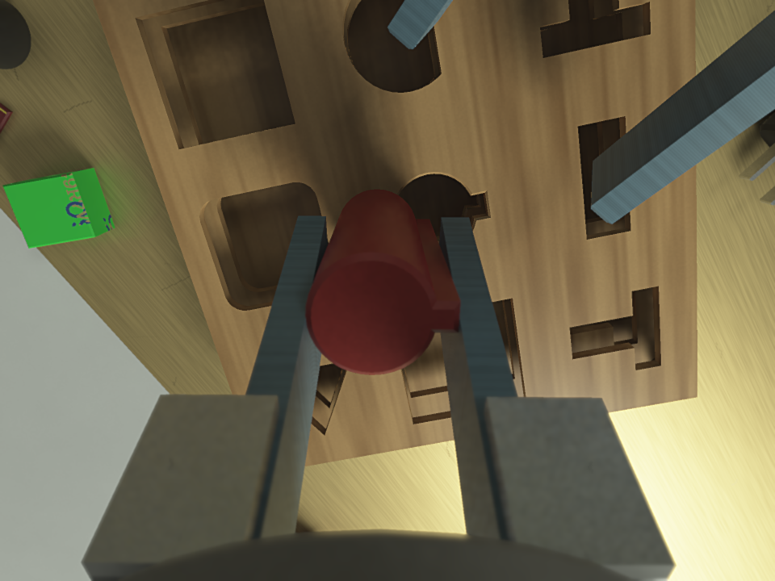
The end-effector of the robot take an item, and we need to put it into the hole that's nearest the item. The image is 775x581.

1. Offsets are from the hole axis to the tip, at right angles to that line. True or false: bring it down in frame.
False

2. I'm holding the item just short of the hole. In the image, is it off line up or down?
down

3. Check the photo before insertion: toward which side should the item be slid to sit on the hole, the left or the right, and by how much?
The right, 17.8 mm

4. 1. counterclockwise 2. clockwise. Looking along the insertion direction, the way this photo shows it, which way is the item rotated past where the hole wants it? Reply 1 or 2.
2
